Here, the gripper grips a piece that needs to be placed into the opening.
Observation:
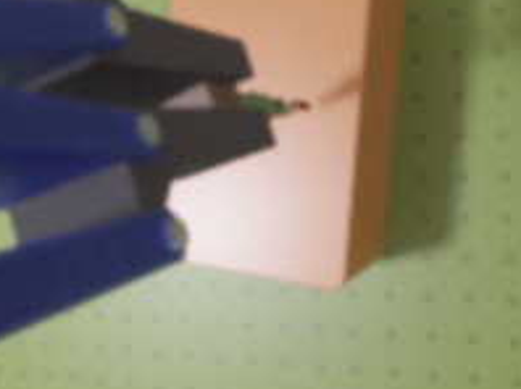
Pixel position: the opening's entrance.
(299, 105)

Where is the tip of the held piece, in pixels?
(292, 110)

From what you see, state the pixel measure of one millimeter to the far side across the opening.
3.5

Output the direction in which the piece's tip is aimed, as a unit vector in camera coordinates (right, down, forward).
[0.42, 0.00, 0.91]

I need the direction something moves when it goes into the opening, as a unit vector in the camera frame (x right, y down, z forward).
[0.42, -0.04, 0.91]

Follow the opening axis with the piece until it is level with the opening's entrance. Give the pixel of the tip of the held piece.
(305, 109)

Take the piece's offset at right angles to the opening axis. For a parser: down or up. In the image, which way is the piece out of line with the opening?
down

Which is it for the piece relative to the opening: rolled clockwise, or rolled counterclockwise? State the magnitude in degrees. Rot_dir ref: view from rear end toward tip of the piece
Can't tell exactly from this view: probably between 13.0° counterclockwise and 45.0° counterclockwise. I'd look again from closer, or from another side.

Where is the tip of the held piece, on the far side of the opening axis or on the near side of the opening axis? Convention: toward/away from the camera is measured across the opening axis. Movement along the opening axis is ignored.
near side

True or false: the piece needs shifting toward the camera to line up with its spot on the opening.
False
